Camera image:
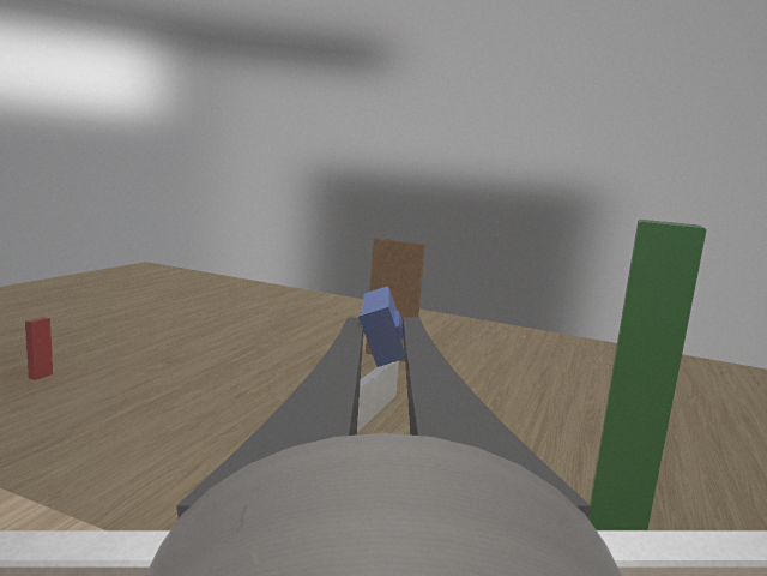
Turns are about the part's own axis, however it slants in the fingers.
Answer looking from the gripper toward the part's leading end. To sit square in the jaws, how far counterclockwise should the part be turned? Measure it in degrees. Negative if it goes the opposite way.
-19

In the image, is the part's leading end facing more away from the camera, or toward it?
away

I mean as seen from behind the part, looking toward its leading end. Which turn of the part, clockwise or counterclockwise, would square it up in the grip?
clockwise

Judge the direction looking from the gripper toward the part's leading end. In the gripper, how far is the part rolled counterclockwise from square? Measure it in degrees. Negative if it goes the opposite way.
19

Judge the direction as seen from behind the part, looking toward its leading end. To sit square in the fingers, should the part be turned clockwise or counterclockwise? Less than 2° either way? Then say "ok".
clockwise
